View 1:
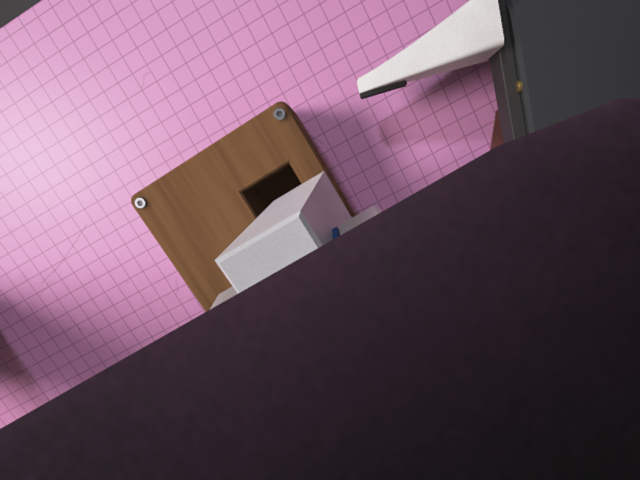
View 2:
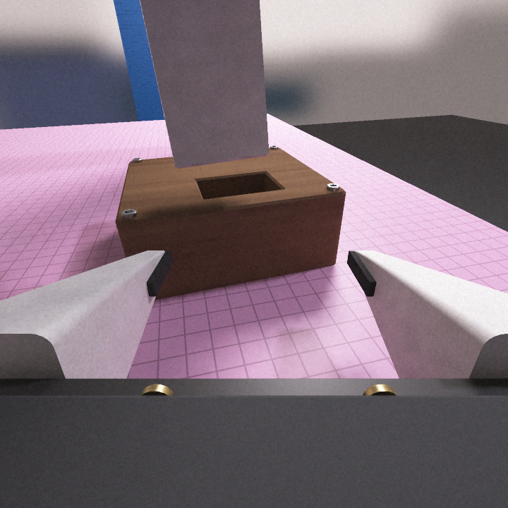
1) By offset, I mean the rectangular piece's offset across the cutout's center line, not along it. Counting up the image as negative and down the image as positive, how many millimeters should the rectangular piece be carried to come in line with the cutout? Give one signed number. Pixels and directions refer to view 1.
-1.8 mm
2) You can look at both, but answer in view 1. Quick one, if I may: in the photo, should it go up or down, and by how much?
Up, 1.8 mm
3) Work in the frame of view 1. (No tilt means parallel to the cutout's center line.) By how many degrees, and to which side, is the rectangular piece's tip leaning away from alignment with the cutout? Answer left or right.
3 degrees, right
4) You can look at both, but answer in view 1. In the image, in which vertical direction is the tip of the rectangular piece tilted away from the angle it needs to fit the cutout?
Up
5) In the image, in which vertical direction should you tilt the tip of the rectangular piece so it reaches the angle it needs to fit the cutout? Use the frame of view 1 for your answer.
Down
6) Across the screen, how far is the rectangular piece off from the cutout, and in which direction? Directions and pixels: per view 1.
17.8 mm to the right
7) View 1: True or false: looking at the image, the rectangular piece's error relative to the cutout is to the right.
True
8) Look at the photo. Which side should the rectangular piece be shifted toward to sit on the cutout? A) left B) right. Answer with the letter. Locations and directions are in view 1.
A
